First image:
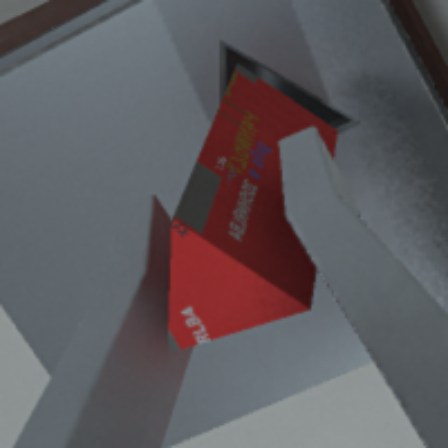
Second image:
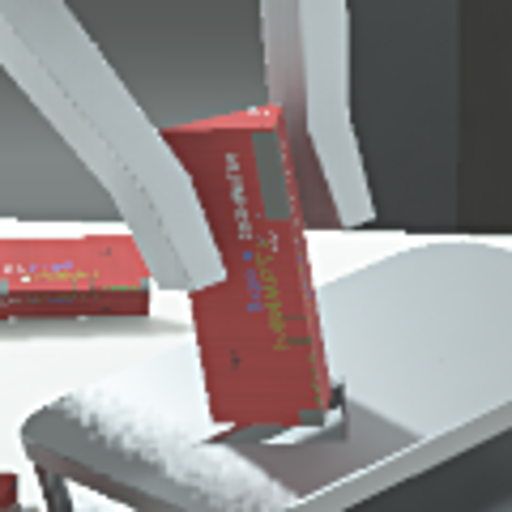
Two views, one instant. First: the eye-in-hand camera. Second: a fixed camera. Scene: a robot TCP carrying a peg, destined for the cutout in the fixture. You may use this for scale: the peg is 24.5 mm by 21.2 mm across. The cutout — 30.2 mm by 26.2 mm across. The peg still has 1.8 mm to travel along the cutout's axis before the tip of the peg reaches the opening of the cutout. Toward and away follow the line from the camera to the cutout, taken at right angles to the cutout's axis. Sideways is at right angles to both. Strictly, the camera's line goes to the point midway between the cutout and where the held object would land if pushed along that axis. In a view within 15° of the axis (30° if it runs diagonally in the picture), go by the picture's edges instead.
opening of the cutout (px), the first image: (266, 119)
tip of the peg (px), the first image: (268, 122)
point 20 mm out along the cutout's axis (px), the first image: (261, 161)
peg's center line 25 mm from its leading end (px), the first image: (249, 186)
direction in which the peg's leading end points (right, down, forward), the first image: [0.16, -0.35, 0.92]
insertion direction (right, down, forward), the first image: [0.07, -0.29, 0.96]
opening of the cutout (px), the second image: (294, 420)
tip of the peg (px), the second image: (289, 412)
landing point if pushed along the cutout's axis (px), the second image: (291, 420)
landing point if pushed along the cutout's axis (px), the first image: (268, 118)
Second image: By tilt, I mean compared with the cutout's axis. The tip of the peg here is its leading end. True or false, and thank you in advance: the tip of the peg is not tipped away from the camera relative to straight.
True
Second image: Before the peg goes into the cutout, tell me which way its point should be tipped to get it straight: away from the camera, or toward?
Away
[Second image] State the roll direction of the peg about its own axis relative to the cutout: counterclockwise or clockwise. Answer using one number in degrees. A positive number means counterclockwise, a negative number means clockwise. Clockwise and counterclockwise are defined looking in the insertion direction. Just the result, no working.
-3
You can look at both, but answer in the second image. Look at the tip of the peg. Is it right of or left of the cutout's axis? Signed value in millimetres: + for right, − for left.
-0.4
